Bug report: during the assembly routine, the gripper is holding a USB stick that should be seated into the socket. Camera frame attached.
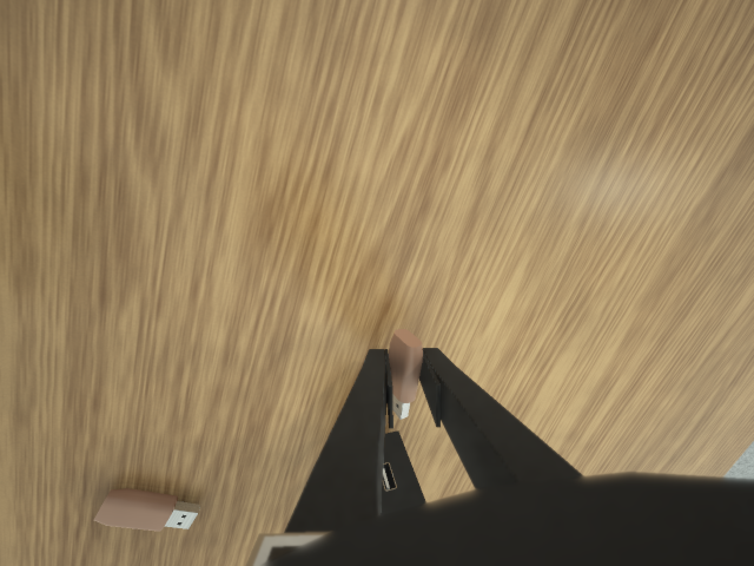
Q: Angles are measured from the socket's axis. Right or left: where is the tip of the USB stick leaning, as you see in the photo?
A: left
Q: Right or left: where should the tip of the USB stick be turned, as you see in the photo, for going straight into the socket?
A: right
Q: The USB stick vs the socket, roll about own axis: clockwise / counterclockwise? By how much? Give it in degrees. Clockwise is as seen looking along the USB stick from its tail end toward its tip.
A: Counterclockwise, 17 deg
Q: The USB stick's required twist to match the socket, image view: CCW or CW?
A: CW
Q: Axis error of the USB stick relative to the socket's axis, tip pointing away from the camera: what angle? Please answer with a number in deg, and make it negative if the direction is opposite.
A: 2
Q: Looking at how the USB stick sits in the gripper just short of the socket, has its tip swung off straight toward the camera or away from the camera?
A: Its tip has swung 2° away from the camera.
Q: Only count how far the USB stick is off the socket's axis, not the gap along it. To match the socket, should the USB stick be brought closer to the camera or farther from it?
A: Closer
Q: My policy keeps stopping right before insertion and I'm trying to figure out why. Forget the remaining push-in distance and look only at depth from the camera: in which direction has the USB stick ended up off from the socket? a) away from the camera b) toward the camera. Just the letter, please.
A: a
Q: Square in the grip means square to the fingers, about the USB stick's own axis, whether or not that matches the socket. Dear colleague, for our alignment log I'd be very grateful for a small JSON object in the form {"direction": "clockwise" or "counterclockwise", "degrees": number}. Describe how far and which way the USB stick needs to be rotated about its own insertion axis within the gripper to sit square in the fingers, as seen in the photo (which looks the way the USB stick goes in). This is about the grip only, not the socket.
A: {"direction": "clockwise", "degrees": 31}
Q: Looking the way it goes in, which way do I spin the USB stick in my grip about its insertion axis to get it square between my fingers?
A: Clockwise
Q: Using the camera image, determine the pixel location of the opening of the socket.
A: (387, 476)
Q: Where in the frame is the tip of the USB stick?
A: (396, 409)
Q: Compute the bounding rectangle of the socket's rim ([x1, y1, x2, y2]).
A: [379, 463, 396, 490]
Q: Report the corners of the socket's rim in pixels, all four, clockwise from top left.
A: (379, 465), (388, 463), (396, 487), (385, 490)
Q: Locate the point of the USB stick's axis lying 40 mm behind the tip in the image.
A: (407, 339)
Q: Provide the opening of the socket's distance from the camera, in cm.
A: 16.6 cm
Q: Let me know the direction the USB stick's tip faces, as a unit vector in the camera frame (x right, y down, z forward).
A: [-0.08, 0.91, 0.40]
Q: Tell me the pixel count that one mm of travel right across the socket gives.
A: 2.1
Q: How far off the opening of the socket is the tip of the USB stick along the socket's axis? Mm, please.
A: 29 mm
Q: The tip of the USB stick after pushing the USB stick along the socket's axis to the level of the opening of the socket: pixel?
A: (396, 452)
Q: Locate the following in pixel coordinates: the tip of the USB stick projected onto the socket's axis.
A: (386, 430)
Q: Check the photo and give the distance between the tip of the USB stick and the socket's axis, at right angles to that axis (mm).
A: 13 mm
